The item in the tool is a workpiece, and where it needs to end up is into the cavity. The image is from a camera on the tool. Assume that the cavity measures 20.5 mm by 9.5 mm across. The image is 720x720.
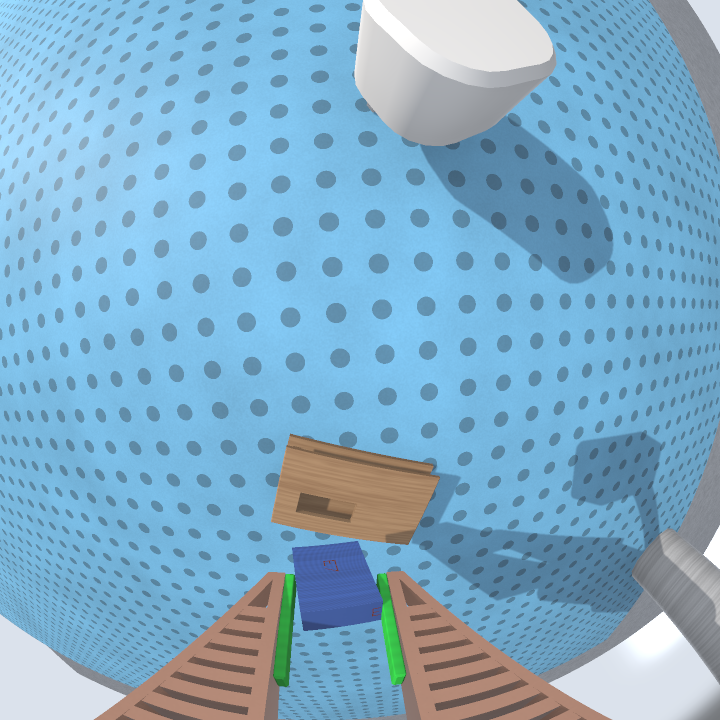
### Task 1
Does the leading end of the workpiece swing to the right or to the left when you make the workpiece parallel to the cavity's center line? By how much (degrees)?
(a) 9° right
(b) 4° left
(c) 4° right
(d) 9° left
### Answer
a
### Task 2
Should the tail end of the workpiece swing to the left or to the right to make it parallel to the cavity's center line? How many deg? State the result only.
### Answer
9° left
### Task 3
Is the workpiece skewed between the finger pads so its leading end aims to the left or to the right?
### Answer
left
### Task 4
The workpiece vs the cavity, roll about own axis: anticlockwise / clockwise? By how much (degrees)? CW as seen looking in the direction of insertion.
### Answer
14° anticlockwise
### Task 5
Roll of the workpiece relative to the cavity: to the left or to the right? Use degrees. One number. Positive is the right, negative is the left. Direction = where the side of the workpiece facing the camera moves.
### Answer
-14
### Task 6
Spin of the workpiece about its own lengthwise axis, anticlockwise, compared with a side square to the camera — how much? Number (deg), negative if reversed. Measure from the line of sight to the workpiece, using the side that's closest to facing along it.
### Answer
-8
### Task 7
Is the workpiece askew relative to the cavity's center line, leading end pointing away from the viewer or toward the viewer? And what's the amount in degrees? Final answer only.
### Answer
5° away
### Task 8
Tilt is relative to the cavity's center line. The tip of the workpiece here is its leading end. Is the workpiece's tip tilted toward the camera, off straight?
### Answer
No.
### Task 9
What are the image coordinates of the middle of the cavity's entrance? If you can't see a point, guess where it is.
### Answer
(326, 508)
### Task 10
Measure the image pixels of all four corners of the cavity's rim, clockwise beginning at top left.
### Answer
(300, 492), (357, 503), (350, 522), (295, 512)
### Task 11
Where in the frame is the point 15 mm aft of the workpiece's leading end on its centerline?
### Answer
(335, 590)
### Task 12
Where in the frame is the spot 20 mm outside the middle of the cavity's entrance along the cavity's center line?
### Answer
(325, 547)
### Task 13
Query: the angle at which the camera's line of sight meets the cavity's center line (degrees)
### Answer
39
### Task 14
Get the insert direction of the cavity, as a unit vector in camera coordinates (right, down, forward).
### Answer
[-0.08, -0.21, 0.98]
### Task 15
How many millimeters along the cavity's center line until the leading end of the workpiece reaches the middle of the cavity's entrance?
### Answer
23.8 mm
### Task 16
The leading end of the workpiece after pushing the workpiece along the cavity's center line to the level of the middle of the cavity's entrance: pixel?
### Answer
(326, 507)
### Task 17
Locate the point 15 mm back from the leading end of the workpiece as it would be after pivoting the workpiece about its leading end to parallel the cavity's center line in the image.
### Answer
(325, 593)
